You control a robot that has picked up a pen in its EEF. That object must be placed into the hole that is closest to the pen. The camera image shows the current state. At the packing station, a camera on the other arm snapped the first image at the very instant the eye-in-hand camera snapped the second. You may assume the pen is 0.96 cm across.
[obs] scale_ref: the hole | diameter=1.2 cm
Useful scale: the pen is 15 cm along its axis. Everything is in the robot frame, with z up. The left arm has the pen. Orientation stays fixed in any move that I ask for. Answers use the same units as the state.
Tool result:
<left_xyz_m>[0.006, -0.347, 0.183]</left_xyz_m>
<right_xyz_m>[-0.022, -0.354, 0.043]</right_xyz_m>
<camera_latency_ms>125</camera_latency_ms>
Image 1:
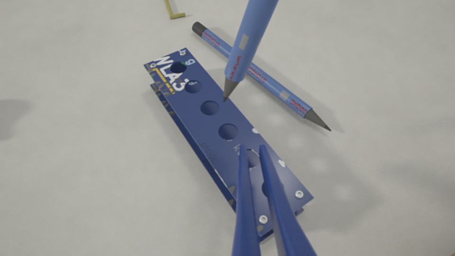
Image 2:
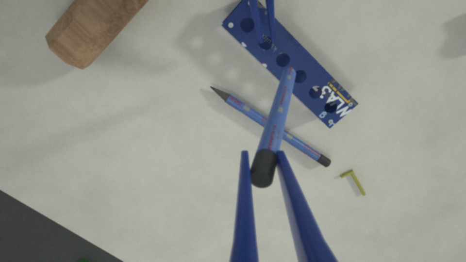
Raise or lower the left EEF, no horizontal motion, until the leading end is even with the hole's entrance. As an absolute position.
[0.006, -0.347, 0.153]
